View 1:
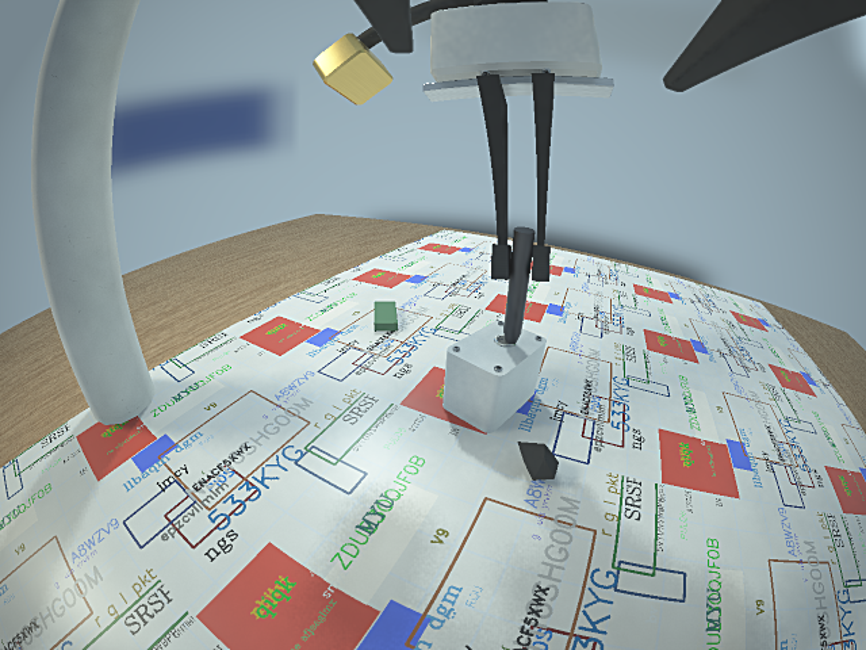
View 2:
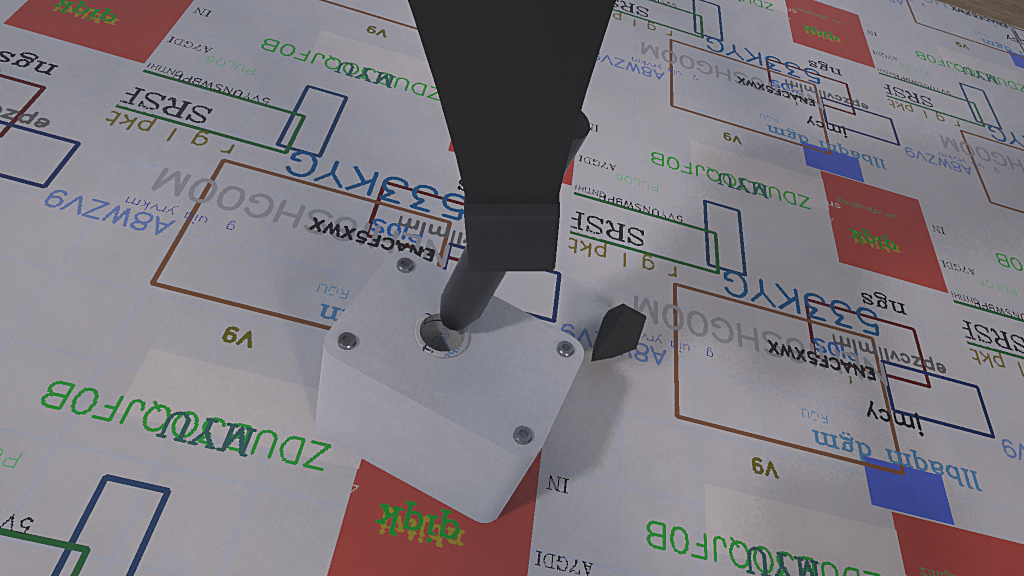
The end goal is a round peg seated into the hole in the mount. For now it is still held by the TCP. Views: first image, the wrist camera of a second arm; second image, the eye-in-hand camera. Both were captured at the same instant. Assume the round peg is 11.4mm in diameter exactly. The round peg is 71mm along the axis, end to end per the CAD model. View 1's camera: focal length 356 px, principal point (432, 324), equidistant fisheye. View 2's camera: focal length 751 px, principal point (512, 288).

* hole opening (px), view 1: (505, 340)
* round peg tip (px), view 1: (511, 340)
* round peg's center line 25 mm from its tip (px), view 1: (515, 305)
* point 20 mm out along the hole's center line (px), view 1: (509, 311)
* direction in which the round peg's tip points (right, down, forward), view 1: [0.00, 0.84, 0.54]
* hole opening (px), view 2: (442, 332)
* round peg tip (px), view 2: (453, 318)
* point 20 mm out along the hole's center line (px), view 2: (457, 285)
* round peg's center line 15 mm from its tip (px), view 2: (471, 285)
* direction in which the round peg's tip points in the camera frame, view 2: [-0.35, 0.57, 0.74]
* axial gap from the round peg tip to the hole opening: 0.17 cm
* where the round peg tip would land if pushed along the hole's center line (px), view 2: (452, 322)
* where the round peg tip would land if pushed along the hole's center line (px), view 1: (510, 342)

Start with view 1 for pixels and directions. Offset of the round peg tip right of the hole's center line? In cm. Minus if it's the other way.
0.35

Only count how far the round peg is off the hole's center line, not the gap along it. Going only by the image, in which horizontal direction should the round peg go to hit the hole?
Leftward

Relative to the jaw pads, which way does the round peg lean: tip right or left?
left

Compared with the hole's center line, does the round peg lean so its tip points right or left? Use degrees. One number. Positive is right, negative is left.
1.1

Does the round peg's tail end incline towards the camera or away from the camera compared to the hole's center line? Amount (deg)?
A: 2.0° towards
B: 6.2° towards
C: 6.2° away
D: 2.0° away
B

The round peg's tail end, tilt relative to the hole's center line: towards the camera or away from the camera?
towards

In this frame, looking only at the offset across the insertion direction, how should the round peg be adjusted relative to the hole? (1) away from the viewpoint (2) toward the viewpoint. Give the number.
1

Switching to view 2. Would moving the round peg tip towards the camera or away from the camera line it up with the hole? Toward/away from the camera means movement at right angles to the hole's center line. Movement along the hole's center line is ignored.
towards

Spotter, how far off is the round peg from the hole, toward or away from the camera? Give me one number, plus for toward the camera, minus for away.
-4.1 mm
